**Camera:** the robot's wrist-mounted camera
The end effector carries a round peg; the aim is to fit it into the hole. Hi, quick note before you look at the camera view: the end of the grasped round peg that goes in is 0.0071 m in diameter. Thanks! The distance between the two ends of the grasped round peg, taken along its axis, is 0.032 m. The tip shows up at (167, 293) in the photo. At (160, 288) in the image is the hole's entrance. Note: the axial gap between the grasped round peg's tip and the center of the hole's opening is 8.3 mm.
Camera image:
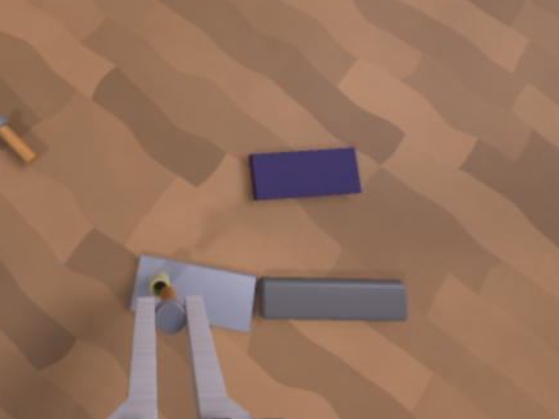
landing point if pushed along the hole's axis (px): (167, 288)
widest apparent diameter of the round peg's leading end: 15 px
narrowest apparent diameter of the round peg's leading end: 15 px

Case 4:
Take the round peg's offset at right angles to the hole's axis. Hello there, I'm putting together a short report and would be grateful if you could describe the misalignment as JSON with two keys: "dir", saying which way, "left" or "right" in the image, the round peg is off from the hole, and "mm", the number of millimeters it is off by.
{"dir": "right", "mm": 3.5}

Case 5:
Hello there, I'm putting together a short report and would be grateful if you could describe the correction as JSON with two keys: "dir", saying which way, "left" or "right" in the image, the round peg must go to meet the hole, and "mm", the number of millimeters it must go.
{"dir": "left", "mm": 3.5}

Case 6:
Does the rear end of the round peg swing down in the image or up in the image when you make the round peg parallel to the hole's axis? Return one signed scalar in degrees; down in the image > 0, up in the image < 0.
-2.6

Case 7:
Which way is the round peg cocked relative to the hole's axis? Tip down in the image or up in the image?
up
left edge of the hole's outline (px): (152, 288)

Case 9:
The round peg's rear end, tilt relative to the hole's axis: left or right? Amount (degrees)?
1.3° left

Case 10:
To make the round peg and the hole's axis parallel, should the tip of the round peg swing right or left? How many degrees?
1.3° left
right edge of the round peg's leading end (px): (175, 293)

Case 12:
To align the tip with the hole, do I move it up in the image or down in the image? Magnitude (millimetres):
0.1 mm up
